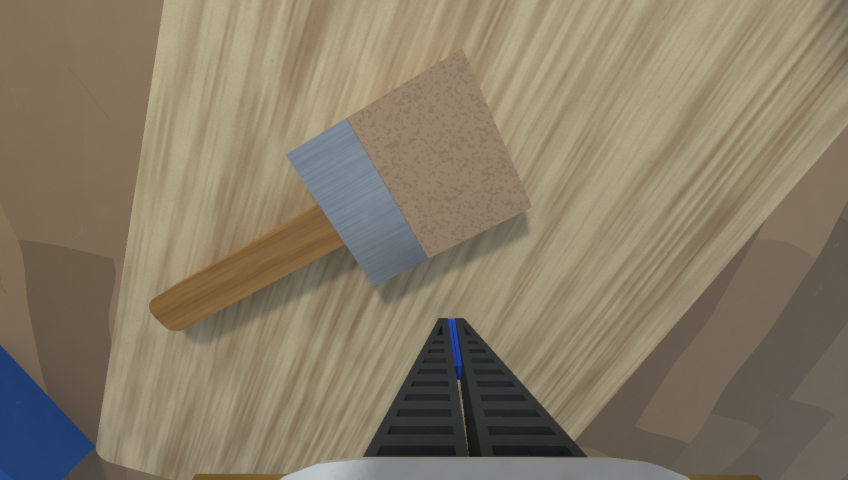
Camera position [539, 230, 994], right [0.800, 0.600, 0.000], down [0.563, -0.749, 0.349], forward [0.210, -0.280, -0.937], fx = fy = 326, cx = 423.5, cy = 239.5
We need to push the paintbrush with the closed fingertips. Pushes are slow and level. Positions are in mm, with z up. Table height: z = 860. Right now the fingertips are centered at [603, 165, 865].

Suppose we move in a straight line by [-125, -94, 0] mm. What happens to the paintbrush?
It slides along with almost no turn.

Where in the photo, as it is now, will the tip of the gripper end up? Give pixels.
[113, 325]
